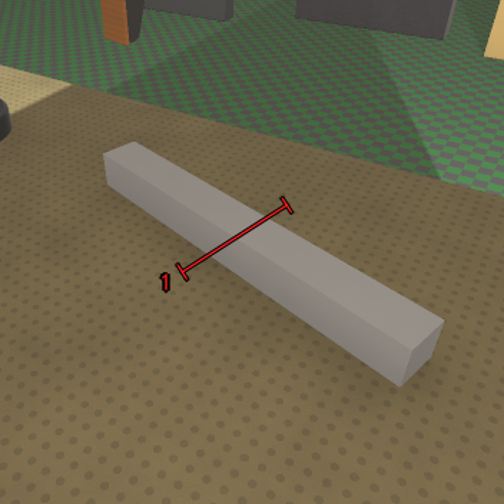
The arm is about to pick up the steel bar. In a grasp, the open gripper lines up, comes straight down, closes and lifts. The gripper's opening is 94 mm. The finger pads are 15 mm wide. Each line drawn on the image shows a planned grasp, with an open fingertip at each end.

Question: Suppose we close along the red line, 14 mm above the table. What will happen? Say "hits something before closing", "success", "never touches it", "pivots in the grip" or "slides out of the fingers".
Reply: success
